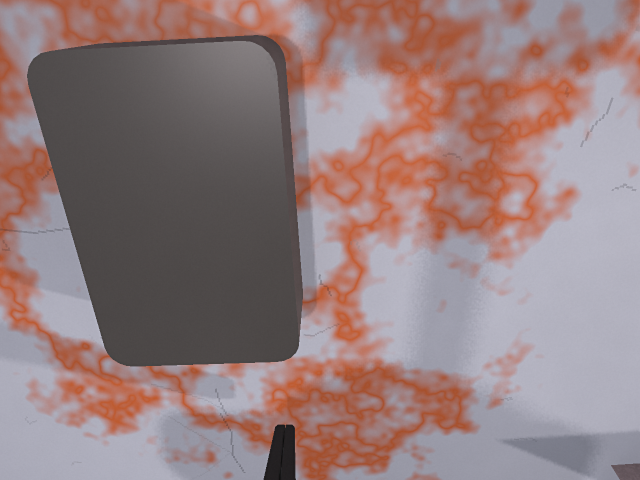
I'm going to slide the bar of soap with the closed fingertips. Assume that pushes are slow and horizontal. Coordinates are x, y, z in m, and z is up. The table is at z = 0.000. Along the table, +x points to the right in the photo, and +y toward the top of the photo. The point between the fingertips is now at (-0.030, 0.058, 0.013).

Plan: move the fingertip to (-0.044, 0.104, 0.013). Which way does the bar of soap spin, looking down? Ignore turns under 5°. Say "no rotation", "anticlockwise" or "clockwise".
no rotation

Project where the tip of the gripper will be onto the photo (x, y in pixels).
(230, 309)
